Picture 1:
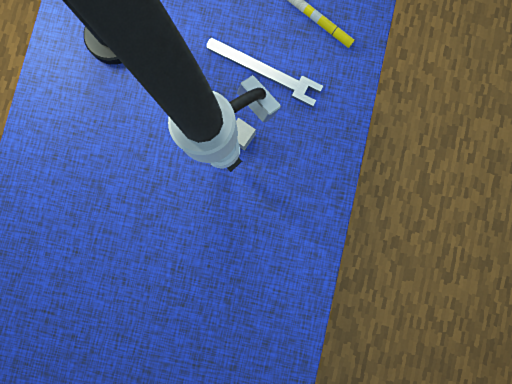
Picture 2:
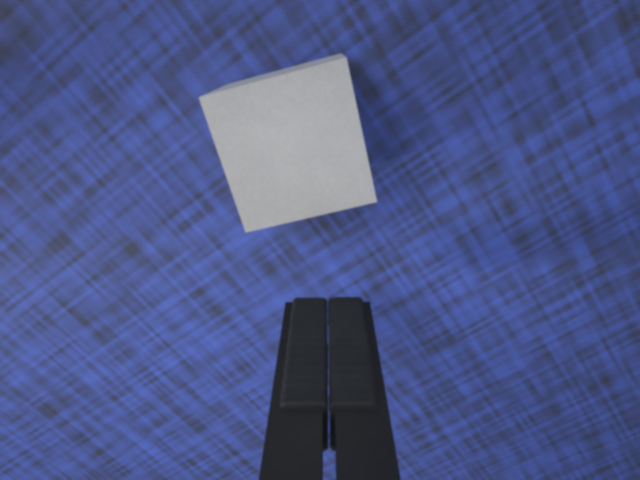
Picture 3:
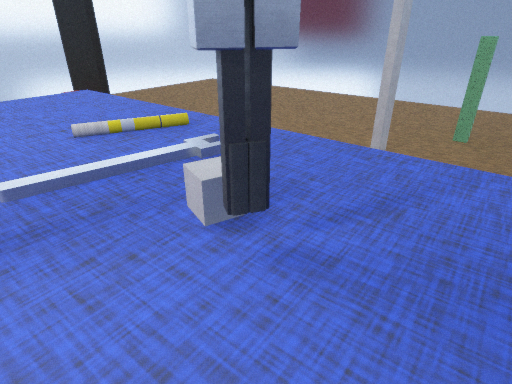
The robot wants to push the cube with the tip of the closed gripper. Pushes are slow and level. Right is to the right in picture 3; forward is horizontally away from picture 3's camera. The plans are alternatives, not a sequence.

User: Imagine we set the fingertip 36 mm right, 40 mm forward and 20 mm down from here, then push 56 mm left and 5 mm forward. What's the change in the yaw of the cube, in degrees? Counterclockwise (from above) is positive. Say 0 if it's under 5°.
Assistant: -18

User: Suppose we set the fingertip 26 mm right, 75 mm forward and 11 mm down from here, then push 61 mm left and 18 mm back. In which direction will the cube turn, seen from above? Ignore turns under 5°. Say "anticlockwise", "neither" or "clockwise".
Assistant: anticlockwise

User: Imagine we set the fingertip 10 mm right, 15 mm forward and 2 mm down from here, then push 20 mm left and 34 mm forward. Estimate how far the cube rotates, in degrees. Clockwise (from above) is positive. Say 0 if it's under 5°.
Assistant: -22
